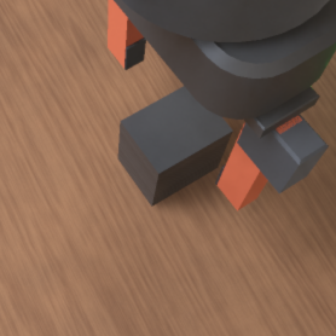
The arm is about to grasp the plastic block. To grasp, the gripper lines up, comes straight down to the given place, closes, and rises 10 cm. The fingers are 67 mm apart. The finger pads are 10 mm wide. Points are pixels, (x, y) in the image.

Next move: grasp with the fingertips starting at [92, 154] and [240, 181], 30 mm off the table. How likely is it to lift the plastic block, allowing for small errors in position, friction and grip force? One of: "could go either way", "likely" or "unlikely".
unlikely
